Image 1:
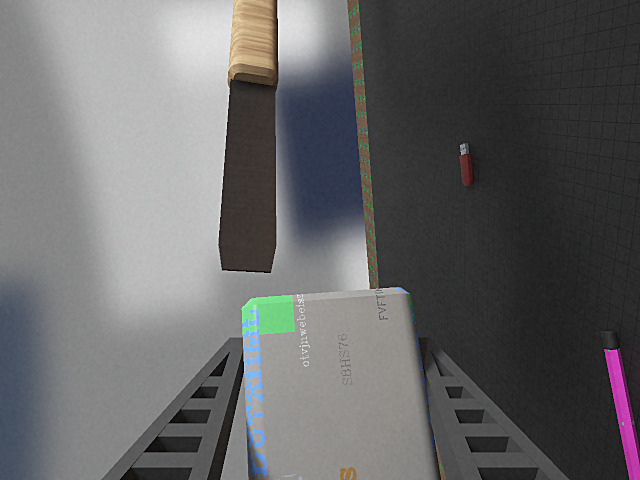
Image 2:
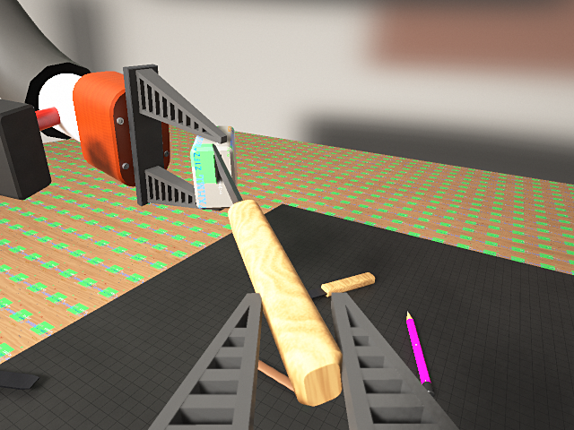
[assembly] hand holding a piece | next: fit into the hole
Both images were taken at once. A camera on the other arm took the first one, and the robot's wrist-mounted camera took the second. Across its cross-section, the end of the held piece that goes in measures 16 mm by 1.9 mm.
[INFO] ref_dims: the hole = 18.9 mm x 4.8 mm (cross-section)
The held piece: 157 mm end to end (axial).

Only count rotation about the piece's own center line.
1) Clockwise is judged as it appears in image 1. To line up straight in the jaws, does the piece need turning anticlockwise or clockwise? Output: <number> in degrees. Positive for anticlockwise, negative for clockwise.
8
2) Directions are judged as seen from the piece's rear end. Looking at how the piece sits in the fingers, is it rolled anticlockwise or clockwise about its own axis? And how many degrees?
8° anticlockwise
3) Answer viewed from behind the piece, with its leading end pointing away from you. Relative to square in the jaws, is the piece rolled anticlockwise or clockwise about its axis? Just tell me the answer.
Anticlockwise
